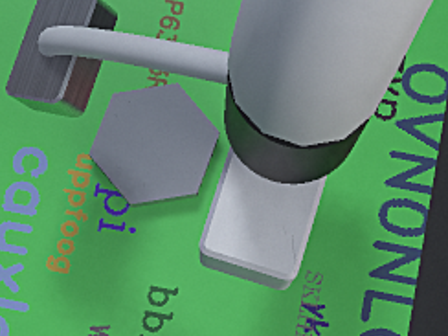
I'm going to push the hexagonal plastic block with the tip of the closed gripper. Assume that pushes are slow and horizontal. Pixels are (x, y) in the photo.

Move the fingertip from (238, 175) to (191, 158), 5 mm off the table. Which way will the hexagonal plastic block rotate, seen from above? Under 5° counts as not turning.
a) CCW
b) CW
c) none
c
